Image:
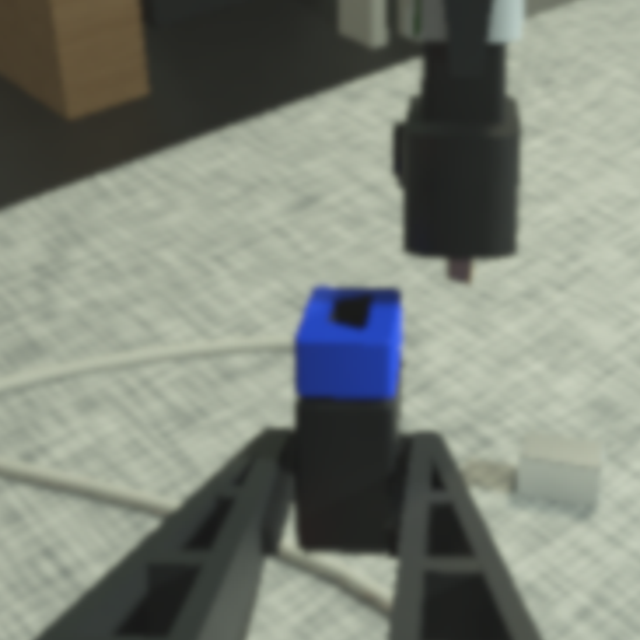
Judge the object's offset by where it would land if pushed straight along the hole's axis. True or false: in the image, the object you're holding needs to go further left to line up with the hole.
True
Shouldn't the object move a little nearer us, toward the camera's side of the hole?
Yes
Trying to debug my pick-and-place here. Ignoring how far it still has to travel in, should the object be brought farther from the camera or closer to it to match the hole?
Closer
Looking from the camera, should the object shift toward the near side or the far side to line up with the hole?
Near side
